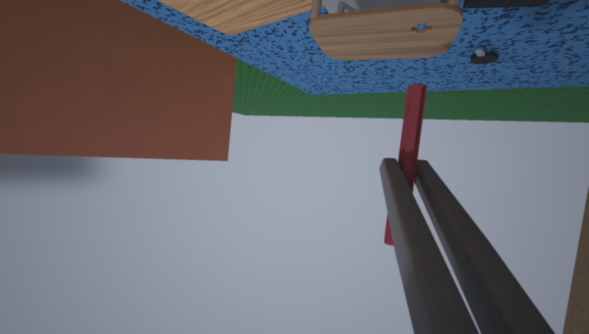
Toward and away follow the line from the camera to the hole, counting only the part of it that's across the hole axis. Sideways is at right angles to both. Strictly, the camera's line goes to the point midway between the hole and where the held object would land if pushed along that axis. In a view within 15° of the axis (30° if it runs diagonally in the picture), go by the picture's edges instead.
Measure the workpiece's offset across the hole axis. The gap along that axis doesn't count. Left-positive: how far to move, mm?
1.4 mm
